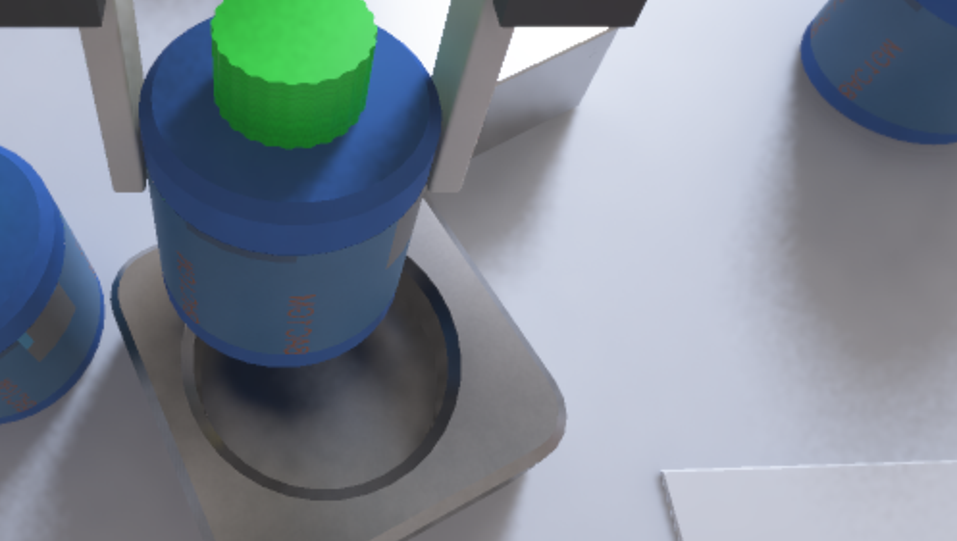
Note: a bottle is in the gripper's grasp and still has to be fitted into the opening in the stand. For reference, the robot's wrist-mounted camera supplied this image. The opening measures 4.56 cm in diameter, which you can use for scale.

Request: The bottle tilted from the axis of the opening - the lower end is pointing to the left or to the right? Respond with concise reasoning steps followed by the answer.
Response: Lower end at (279, 261)
50 mm back along its center line: (291, 63)
If it were straight, that would be at (269, 107)
The difference has a component of 21.6 px to the right
At about 7.59 px/mm, that's 21.6 / 7.59 = 2.8 mm
Its top leans asin(2.8 / 50) = 3° that way, so its lower end points to the left
Answer: Left
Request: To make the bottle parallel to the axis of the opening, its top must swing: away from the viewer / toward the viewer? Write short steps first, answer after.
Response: If it were straight, the bottle would be seen about 23° from end-on
It's seen about 32° from end-on
Its top leans 32 - 23 = 9° away from the viewer, so its lower end points toward the viewer
Answer: Toward
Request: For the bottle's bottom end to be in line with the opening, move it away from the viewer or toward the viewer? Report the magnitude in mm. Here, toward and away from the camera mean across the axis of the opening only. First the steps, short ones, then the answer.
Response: Lower end at (279, 261), opening at (319, 349)
Gap along the axis ≈ 5.2 mm
Pushed straight in, it lands at (280, 273)
Its miss has a component of 76.4 px away from the viewer
Scale that way ≈ 5.25 px/mm
Offset = 76.4 / 5.25 = 14.6 mm
Answer: Toward, 14.6 mm
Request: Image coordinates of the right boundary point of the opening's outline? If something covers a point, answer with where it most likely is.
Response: (448, 349)
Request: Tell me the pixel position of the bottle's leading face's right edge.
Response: (385, 264)
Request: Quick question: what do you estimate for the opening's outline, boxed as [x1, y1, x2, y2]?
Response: [191, 233, 449, 487]
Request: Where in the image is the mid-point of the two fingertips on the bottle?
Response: (285, 161)
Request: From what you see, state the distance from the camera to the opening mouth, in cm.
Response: 14.7 cm
